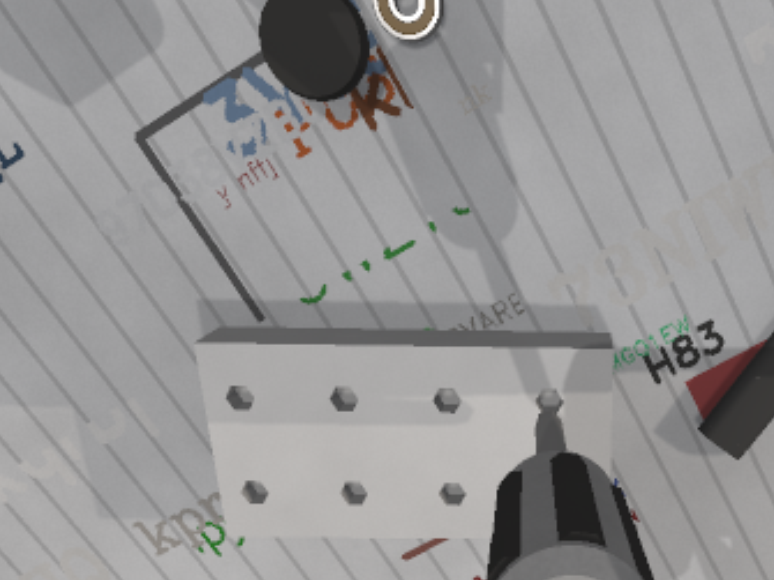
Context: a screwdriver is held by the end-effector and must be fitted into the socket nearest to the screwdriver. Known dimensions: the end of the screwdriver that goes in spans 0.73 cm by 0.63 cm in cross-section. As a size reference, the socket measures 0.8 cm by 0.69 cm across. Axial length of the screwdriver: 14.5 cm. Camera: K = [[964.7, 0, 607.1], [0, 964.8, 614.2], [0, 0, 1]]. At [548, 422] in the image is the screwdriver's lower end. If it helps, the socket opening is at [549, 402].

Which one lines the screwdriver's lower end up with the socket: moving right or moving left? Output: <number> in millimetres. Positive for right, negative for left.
0

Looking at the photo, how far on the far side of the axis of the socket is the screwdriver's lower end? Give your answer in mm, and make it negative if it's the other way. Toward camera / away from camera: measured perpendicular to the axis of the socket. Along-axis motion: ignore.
+2

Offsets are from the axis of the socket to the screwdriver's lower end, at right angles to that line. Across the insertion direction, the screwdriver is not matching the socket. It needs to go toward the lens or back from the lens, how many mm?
Toward the lens, 2 mm.

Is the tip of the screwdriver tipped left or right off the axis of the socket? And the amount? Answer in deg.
Left, 2°

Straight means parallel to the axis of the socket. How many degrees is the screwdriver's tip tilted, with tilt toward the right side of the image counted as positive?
-2°

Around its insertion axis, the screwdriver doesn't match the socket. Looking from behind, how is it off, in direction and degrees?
Counter-clockwise by 14°

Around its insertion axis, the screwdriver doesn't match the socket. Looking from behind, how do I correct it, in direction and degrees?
Clockwise by 14°

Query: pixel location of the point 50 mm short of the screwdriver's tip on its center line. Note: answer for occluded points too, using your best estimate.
[553, 466]

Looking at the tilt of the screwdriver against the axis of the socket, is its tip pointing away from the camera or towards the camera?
Away

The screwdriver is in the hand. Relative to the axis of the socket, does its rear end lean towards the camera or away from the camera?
Towards

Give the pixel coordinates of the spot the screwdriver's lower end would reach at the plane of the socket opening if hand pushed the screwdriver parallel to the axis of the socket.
[549, 410]

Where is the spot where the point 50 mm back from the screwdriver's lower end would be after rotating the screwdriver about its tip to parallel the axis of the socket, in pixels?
[543, 486]

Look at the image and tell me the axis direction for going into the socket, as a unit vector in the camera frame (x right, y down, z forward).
[-0.03, -0.46, 0.89]

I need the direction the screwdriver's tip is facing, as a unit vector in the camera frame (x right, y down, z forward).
[-0.08, -0.37, 0.92]

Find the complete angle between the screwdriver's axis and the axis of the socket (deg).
6°
